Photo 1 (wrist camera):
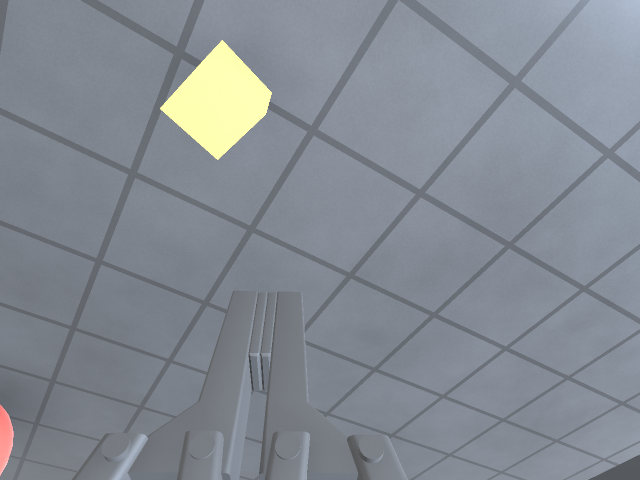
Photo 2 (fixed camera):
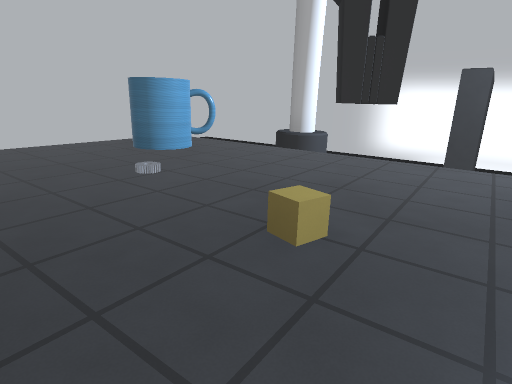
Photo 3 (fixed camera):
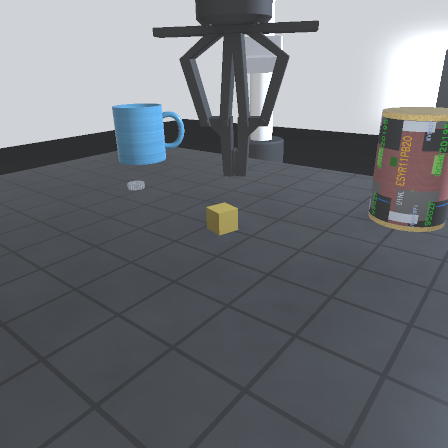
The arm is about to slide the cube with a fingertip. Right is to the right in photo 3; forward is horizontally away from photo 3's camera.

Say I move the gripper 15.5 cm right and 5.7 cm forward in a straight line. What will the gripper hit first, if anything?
The can
